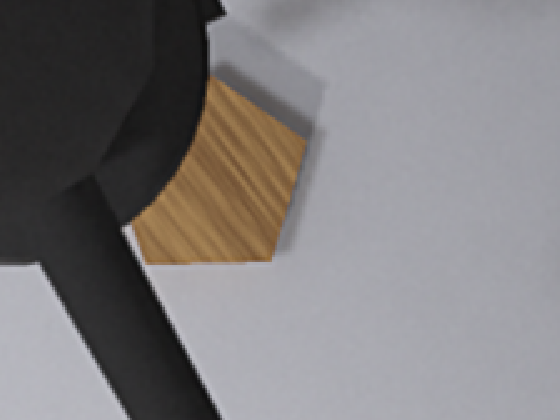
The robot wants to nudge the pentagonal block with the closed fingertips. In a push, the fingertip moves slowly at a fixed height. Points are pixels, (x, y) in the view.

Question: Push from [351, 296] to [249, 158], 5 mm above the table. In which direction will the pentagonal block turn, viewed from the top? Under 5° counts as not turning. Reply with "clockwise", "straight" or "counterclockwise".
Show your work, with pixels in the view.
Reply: In the view, it goes mostly up.
The center of mass is at [205, 176].
The push's line passes right of the center of mass.
Pushing up, right of the center of mass, turns it counterclockwise.
Answer: counterclockwise
